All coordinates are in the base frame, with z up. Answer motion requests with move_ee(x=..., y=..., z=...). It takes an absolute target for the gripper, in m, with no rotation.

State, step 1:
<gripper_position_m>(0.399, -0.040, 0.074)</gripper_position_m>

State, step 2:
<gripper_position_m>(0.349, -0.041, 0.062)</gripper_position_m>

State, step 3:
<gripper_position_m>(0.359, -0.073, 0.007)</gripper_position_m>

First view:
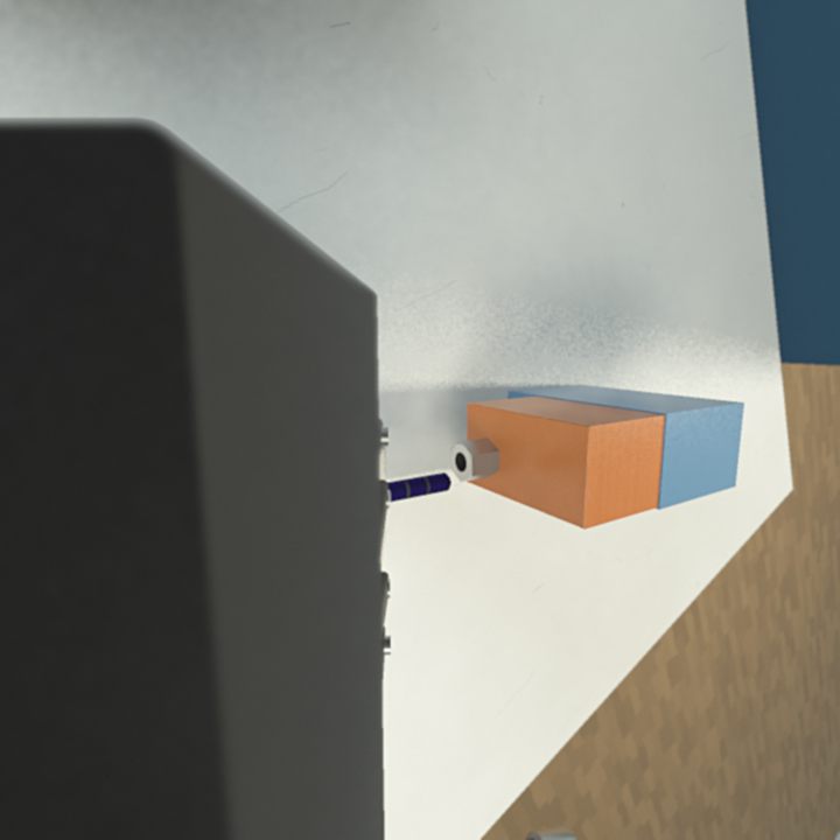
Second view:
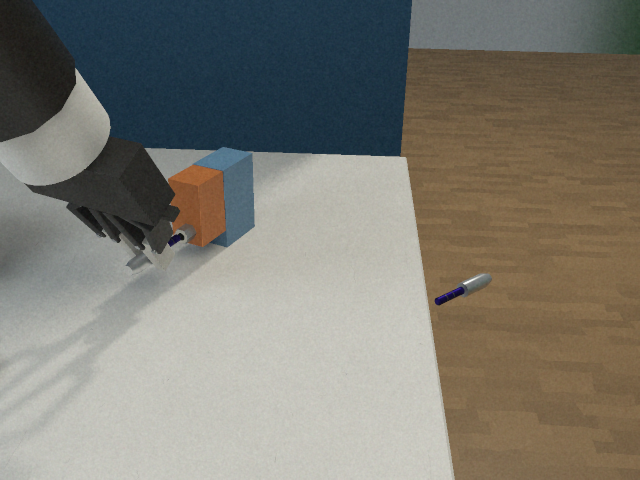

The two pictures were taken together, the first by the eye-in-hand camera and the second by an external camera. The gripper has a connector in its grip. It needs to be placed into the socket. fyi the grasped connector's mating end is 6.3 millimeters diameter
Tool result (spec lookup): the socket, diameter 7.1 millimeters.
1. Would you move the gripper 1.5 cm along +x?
move_ee(x=0.374, y=-0.073, z=0.007)

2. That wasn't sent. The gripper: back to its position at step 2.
move_ee(x=0.349, y=-0.041, z=0.062)
